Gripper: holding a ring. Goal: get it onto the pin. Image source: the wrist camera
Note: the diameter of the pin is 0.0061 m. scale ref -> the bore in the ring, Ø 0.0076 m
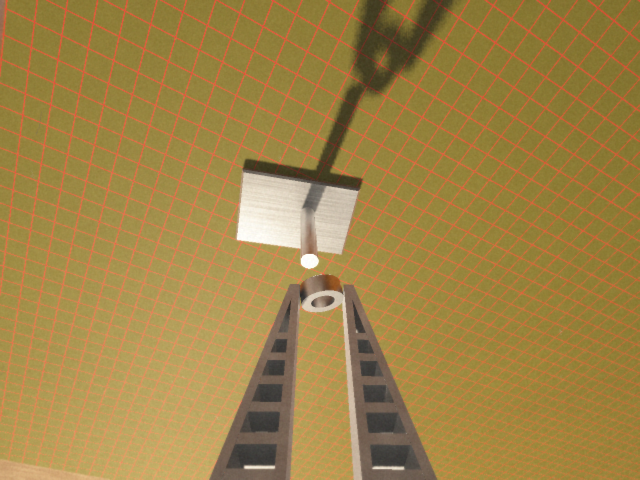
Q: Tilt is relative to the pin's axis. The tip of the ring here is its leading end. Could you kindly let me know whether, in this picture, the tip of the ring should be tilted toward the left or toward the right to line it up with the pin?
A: The tip should be tilted toward the right.
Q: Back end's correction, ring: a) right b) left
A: b
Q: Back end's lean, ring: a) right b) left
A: a
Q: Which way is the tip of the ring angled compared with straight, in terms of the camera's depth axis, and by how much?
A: Toward the camera, 21°
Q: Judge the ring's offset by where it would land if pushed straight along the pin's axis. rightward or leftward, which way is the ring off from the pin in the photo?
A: rightward
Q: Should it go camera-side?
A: Yes.
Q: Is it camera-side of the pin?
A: No.
